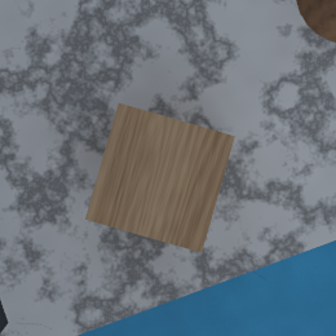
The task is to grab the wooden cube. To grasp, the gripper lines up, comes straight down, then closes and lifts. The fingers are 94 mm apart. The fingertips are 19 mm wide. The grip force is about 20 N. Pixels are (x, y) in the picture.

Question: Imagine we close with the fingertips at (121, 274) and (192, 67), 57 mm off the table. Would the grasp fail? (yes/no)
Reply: yes
